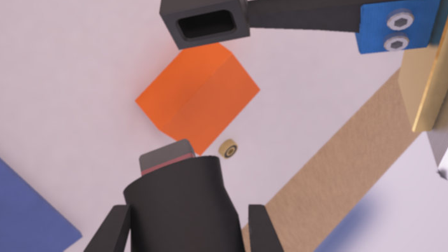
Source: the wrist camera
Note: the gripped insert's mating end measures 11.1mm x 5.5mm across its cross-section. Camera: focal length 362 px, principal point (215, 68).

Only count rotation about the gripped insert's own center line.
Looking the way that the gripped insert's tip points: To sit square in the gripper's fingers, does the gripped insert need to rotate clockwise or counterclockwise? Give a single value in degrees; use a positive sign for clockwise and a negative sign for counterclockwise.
+12
